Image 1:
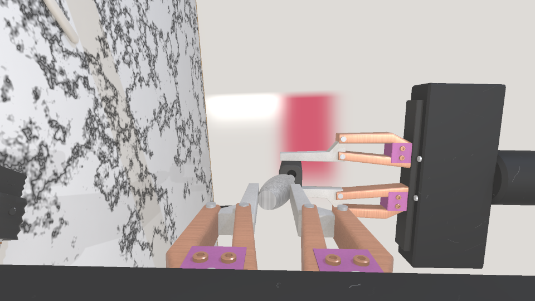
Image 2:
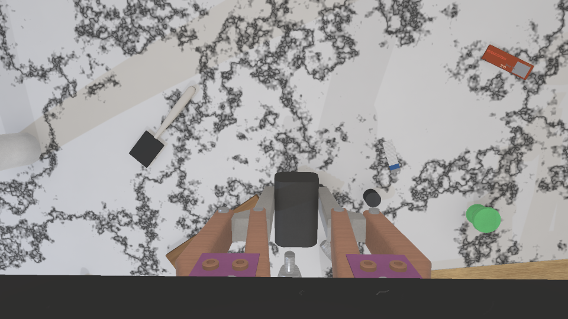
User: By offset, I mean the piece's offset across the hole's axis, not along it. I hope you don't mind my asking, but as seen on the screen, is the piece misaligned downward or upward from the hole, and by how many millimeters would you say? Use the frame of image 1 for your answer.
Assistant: Downward, 1.3 mm
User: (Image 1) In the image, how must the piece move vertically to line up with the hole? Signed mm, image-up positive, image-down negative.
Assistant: +1.3 mm
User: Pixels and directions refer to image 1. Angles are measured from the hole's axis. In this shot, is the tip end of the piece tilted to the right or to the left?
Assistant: It's tilted to the right.
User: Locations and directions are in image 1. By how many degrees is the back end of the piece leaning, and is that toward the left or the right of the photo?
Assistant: 13°, toward the left.
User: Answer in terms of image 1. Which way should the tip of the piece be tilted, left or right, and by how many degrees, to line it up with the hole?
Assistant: Left, 13 degrees
